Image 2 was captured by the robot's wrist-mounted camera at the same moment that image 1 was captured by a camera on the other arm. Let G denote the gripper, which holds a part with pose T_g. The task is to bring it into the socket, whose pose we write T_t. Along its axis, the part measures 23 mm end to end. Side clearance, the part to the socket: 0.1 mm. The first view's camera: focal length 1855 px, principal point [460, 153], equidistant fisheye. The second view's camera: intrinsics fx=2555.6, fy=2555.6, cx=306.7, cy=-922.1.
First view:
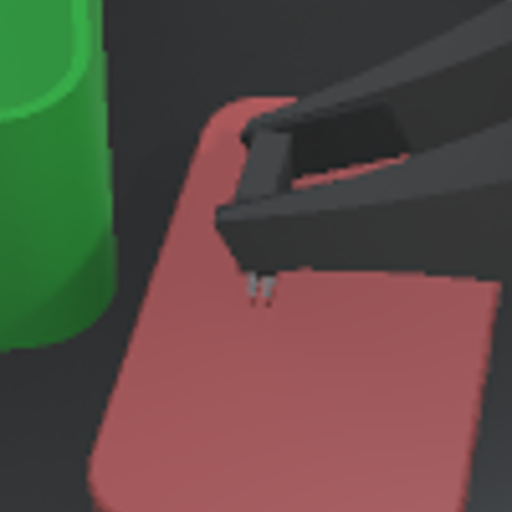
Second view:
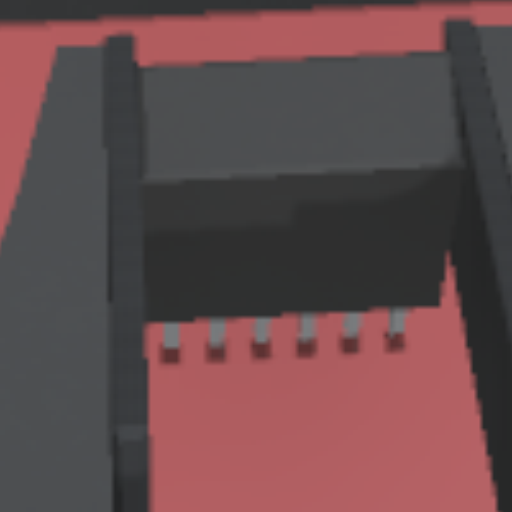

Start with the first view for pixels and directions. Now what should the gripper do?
It's lined up and straight, so slide it straight in.
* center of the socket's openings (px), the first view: [268, 274]
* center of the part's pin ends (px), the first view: [267, 268]
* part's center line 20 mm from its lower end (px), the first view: [263, 180]
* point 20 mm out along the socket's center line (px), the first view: [264, 187]
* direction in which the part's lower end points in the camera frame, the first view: [-0.04, 0.74, 0.67]
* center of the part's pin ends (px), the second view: [282, 310]
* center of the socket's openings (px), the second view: [281, 324]
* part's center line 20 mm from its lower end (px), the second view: [296, 144]
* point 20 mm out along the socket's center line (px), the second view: [295, 160]
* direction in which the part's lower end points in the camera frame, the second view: [-0.04, 0.75, 0.66]
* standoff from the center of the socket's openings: 1.5 mm
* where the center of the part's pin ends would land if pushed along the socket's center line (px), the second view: [281, 322]
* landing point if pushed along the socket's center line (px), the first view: [268, 274]
